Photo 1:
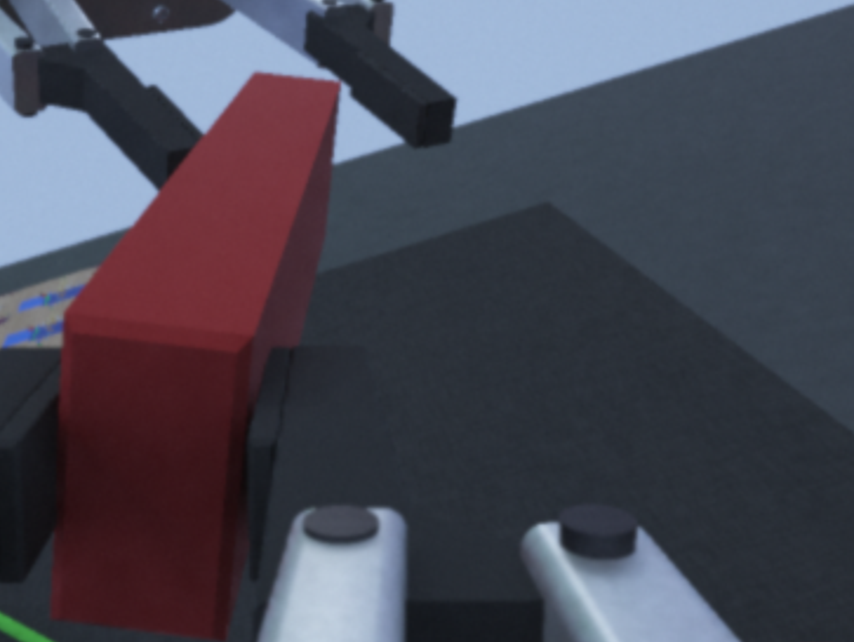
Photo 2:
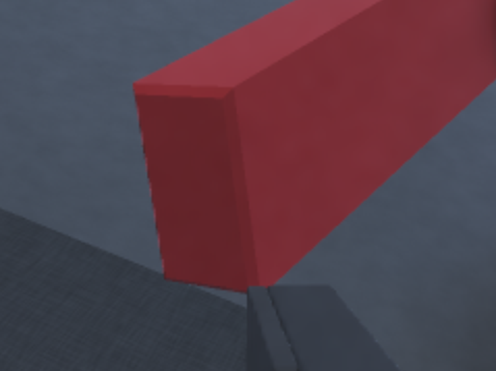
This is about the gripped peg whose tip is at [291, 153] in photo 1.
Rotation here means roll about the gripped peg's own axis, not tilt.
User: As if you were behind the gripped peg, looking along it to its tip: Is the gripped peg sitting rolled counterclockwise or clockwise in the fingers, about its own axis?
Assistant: clockwise
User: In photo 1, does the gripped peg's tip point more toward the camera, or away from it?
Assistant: away
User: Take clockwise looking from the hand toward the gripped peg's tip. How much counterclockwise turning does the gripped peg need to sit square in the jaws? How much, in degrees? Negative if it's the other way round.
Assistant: 6.1
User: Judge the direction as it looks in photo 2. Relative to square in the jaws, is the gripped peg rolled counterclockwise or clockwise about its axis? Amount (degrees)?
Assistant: 6.1 degrees counterclockwise
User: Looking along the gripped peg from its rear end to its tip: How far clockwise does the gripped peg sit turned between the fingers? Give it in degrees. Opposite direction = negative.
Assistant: 6.1
